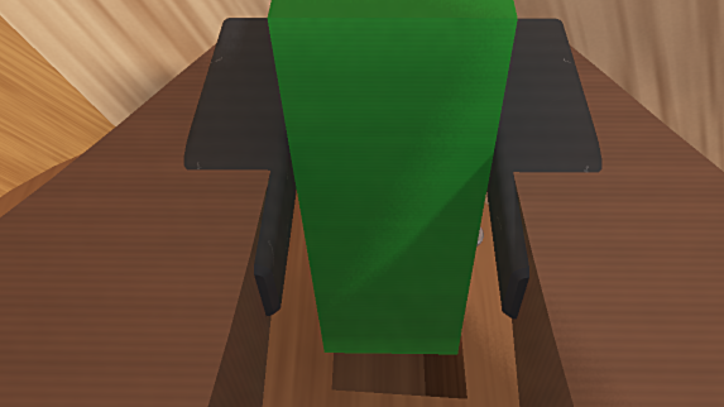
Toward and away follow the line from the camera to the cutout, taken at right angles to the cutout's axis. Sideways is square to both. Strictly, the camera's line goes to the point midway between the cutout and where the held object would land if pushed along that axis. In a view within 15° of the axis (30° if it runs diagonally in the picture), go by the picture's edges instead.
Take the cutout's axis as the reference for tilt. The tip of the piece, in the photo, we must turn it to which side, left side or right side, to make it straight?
left

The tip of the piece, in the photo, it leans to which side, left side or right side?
right

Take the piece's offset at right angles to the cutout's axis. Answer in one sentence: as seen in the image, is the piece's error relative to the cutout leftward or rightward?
Its error is leftward.

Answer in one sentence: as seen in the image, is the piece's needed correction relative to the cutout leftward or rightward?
Its needed correction is rightward.

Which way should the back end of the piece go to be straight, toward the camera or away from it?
Away from the camera, by 4°.
